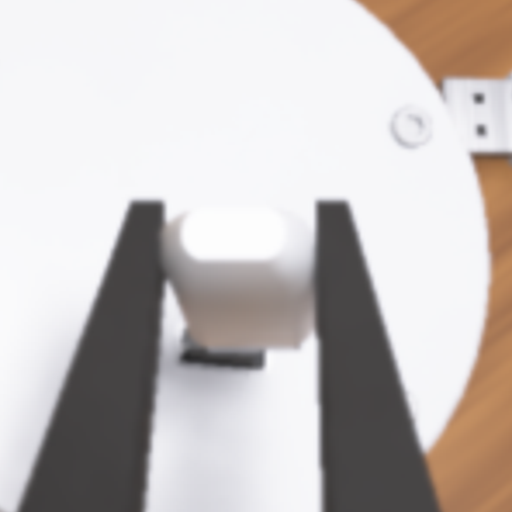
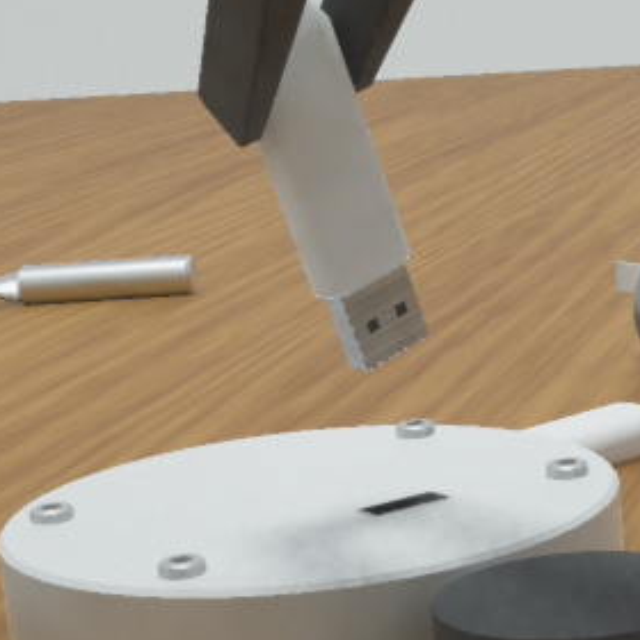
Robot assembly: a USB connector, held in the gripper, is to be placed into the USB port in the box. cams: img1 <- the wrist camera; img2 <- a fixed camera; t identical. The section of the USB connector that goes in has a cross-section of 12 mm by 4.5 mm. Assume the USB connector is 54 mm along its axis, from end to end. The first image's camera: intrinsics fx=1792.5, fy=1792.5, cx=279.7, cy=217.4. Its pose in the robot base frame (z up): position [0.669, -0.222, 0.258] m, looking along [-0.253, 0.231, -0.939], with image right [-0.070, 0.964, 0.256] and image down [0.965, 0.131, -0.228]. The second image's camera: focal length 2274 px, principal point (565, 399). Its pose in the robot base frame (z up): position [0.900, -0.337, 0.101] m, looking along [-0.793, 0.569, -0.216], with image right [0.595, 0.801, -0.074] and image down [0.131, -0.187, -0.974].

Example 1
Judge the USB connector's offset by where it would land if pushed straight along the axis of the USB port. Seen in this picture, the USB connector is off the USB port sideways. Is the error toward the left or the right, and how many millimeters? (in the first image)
Toward the left, 1.2 mm

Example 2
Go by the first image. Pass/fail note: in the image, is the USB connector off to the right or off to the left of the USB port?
Off to the left

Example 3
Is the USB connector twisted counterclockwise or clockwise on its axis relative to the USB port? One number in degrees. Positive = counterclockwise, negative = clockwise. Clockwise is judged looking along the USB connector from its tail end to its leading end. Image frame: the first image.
4.1

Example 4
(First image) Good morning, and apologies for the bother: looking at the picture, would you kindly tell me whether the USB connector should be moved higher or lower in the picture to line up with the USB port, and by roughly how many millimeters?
Higher, by 2.0 mm

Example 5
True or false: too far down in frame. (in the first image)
True

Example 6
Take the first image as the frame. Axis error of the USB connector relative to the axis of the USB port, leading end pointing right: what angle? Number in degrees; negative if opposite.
16.3

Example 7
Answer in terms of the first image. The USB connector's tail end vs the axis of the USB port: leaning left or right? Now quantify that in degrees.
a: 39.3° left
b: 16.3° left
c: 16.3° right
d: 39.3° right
b
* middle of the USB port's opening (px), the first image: (223, 349)
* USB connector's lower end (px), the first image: (255, 334)
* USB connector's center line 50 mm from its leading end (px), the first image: (235, 243)
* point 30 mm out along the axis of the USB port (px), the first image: (278, 310)
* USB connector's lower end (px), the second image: (390, 351)
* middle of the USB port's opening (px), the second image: (403, 503)
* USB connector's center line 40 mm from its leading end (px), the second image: (297, 92)
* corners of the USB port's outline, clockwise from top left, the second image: (359, 510), (430, 492), (448, 497), (376, 515)
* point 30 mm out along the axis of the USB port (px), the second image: (385, 302)
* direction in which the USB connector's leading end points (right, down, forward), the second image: [0.29, 0.88, 0.37]
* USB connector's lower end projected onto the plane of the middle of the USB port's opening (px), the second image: (405, 507)
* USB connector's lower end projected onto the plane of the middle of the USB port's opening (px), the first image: (214, 362)
